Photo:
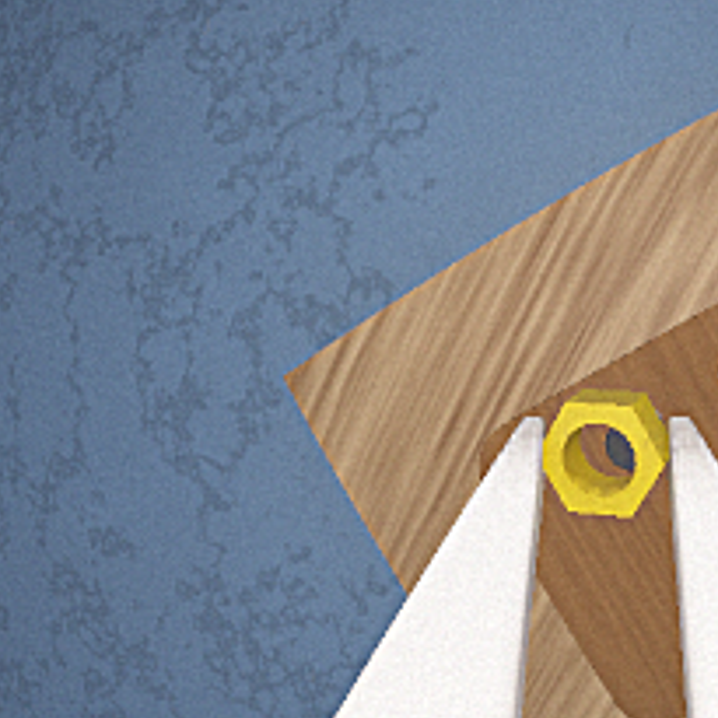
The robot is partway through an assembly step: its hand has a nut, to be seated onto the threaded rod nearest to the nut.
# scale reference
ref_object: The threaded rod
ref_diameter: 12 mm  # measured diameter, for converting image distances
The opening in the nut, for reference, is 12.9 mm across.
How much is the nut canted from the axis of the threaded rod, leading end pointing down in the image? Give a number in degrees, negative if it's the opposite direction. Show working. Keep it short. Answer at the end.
Leading end at x=614, y=442
10 mm back along its center line: x=599, y=460
If it were straight, that would be at x=608, y=452
The difference has a component of 8.0 px down in the image
At about 5.94 px/mm, that's 8.0 / 5.94 = 1.3 mm
Its rear end leans asin(1.3 / 10) = 7° that way, so its leading end points up in the image
Answer: -7
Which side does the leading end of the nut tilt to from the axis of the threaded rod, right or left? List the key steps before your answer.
Leading end at x=614, y=442
10 mm back along its center line: x=599, y=460
If it were straight, that would be at x=608, y=452
The difference has a component of 9.8 px left
At about 6.0 px/mm, that's 9.8 / 6.0 = 1.6 mm
Its rear end leans asin(1.6 / 10) = 9° that way, so its leading end points right
Answer: right
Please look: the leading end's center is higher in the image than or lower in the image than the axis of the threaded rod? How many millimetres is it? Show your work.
Leading end at x=614, y=442, threaded rod at x=631, y=445
Gap along the axis ≈ 31.7 mm
Pushed straight on, it lands at x=629, y=419
Its miss has a component of 25.5 px up in the image
Scale that way ≈ 4.59 px/mm
Offset = 25.5 / 4.59 = 5.6 mm
Answer: higher, 5.6 mm
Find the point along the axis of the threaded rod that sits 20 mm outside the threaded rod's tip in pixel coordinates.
x=623, y=461
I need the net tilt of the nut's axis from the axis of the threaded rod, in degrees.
12°
